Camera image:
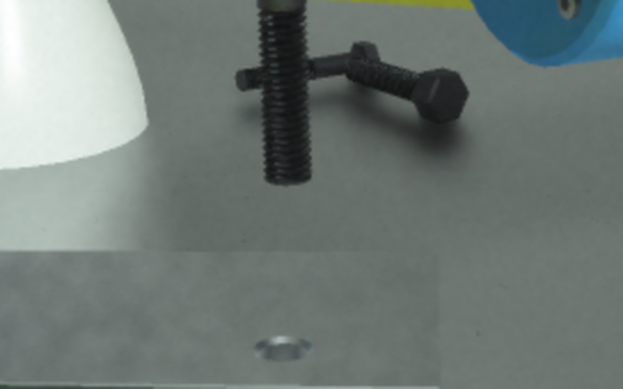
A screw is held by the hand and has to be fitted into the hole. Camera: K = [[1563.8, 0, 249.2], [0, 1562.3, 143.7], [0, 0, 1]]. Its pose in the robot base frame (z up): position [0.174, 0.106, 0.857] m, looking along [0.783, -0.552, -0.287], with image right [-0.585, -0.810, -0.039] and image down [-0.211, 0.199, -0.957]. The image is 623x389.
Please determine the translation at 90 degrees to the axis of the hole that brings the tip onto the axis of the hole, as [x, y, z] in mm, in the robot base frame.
[0.6, 1.8, 0.0]
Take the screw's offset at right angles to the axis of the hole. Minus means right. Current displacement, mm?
-1.8 mm
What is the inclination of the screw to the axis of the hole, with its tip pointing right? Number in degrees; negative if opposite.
0
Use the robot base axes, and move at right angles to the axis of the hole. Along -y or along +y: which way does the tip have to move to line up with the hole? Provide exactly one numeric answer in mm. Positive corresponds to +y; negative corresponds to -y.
1.8
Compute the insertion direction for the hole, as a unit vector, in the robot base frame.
[0.00, 0.00, -1.00]
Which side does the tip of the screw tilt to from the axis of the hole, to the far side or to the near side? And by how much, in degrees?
0 degrees
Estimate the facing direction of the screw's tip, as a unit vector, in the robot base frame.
[-0.01, 0.00, -1.00]
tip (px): [288, 179]
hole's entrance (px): [283, 348]
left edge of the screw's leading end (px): [264, 179]
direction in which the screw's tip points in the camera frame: [0.04, 0.96, 0.28]
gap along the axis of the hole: 29.5 mm
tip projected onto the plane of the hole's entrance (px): [293, 346]
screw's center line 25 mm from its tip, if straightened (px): [283, 27]
